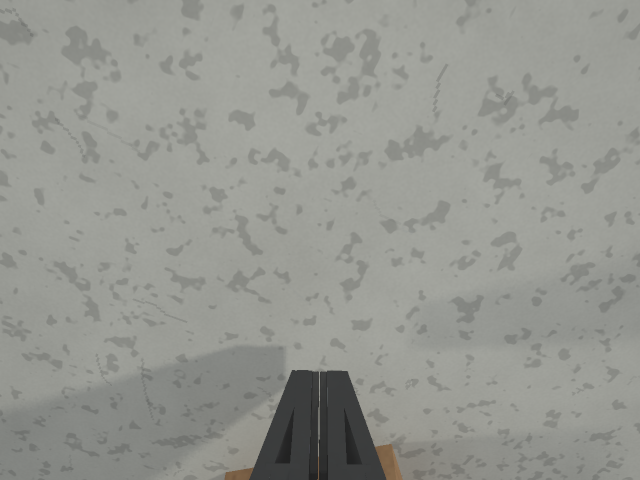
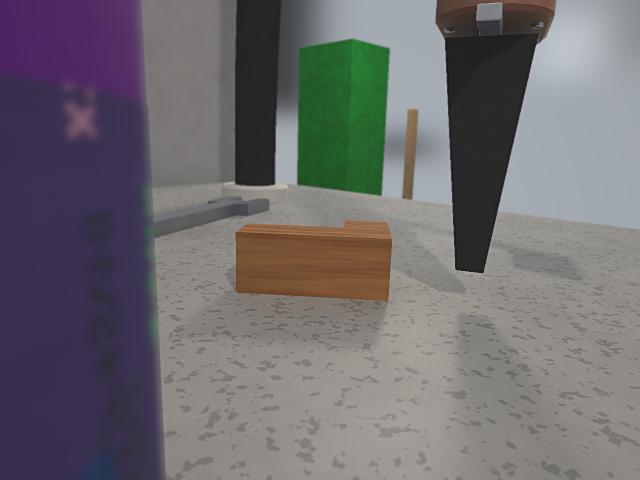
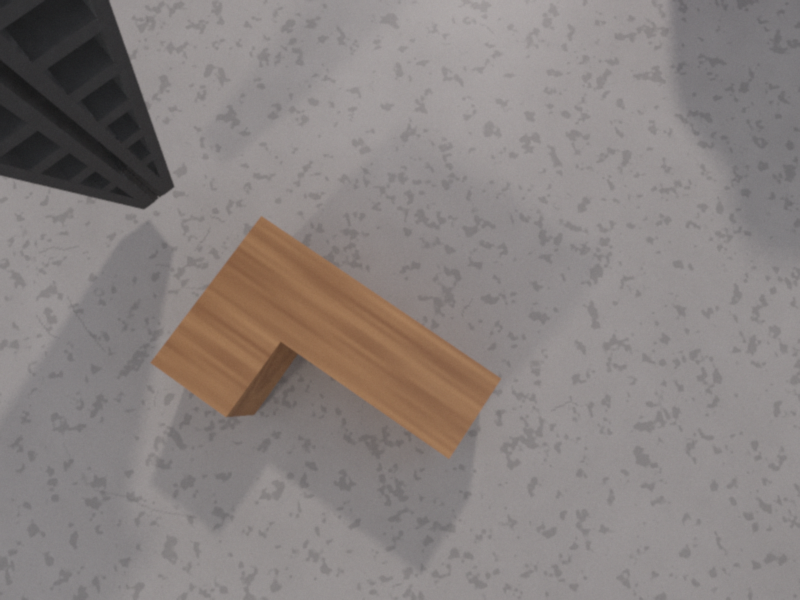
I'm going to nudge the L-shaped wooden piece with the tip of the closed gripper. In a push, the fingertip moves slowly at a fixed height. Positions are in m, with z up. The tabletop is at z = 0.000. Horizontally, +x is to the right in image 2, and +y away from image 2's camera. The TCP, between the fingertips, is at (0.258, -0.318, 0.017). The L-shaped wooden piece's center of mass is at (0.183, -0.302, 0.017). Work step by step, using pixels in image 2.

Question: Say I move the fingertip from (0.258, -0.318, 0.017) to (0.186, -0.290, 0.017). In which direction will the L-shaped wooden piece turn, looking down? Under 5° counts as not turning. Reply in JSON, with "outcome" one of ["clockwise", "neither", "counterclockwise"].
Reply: Center of mass: (327, 258)
Path: (469, 269) to (332, 252)
Looking along the push, its line passes 0.012 m right of the center of mass.
Pushing on the right turns it counterclockwise.
Answer: {"outcome": "counterclockwise"}
